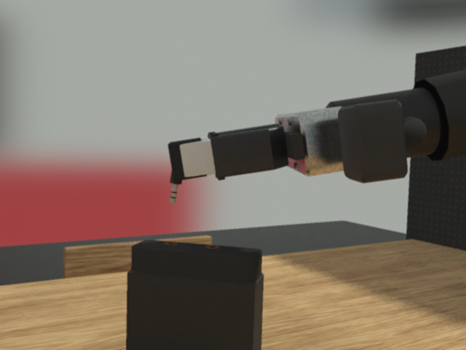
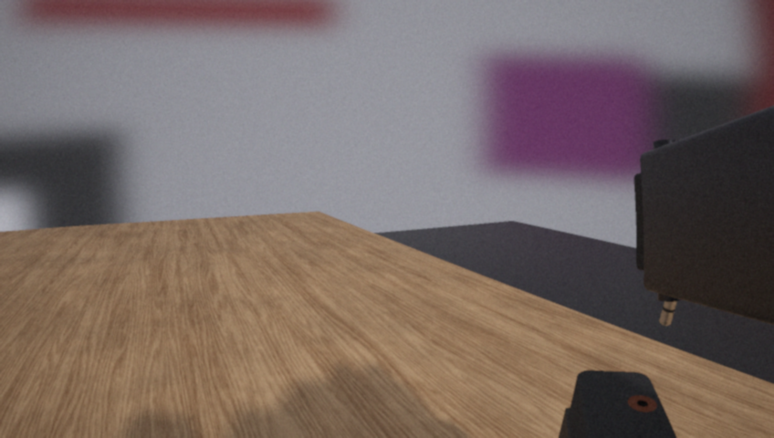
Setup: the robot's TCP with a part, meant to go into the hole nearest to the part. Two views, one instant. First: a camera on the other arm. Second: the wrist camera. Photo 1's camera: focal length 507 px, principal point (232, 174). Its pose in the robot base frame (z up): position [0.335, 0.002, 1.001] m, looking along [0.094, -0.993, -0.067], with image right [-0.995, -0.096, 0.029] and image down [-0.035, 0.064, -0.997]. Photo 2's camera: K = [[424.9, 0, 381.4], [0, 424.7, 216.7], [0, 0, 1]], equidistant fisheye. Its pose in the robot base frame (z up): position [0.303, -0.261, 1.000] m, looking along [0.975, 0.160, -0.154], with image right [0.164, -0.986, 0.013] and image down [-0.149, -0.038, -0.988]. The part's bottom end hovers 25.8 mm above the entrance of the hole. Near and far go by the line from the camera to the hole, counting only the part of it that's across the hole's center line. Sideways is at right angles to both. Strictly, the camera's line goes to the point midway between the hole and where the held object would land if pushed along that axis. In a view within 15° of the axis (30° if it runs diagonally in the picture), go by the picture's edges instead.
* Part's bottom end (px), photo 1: (172, 204)
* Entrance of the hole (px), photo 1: (171, 243)
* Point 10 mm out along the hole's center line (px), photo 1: (171, 228)
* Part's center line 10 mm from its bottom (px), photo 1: (174, 189)
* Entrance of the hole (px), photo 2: (642, 403)
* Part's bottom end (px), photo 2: (664, 323)
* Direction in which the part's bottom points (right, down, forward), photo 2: [0.02, 0.96, 0.29]
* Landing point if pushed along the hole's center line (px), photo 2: (644, 403)
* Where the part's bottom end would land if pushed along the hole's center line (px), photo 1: (171, 243)
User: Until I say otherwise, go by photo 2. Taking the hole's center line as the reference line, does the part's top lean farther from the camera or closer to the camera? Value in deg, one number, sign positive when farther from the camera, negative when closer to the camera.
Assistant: -8
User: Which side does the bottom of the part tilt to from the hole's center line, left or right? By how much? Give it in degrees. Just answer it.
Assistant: 4 degrees left
